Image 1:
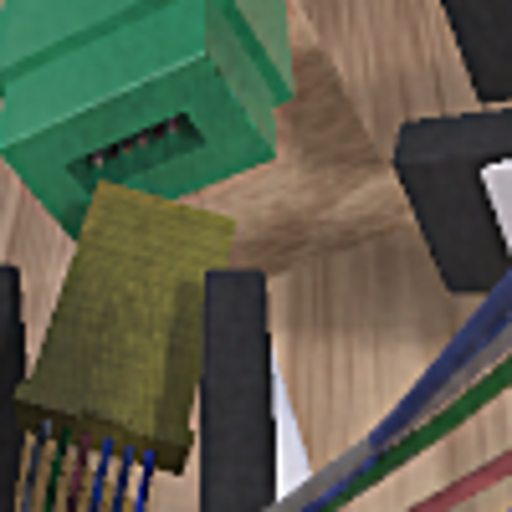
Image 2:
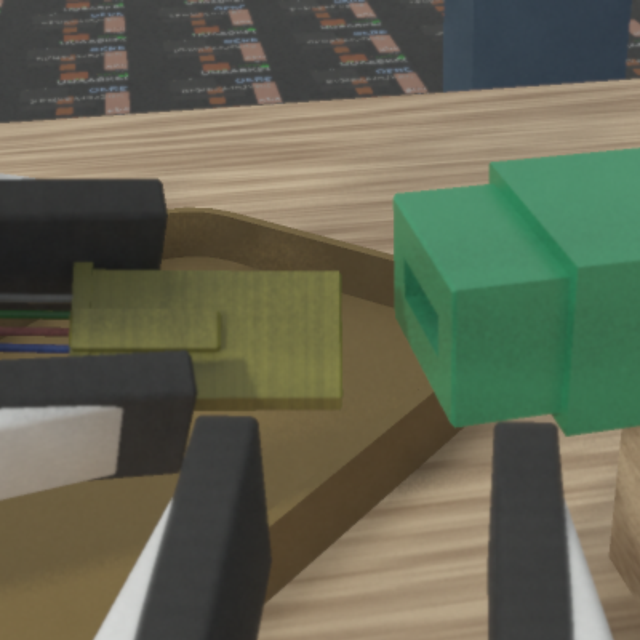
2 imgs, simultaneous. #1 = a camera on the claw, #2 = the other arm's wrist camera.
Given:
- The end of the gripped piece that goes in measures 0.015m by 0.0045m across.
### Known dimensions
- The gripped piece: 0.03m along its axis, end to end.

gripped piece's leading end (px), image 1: [165, 211]
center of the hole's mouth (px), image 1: [134, 154]
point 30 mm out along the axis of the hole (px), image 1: [121, 355]
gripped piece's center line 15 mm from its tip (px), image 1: [134, 318]
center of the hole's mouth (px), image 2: [420, 305]
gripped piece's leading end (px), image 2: [341, 341]
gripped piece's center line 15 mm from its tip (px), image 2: [207, 340]
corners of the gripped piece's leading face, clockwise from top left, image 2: [341, 271], [342, 397], [342, 410], [340, 287]
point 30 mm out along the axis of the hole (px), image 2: [159, 337]
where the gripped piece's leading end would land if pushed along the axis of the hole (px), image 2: [428, 330]
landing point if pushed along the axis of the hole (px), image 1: [167, 152]

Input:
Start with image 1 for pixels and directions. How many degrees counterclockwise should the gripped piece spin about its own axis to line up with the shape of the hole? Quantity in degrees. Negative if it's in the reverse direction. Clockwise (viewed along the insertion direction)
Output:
41

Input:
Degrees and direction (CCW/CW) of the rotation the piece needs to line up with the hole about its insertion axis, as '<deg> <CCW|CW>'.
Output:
41 CCW

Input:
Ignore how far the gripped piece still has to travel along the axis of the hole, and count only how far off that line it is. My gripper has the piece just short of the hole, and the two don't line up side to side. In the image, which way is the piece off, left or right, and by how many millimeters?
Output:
Right, 3.7 mm

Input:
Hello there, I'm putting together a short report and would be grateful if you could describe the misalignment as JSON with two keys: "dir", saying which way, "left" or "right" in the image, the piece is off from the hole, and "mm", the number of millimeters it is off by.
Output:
{"dir": "right", "mm": 3.7}

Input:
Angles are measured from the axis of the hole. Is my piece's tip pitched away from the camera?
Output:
No.

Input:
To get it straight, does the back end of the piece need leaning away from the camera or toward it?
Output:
Toward the camera

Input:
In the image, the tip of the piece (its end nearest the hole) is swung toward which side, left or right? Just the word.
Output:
right

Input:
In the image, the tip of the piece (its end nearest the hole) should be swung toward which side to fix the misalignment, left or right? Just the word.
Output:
left

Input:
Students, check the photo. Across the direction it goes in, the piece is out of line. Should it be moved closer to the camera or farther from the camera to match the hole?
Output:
Farther

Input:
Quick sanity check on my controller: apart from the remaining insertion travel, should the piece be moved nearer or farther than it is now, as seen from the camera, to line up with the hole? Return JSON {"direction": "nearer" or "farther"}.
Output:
{"direction": "farther"}

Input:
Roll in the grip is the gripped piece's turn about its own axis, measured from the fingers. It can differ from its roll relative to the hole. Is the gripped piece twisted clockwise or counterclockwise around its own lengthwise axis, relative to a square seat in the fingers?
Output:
clockwise
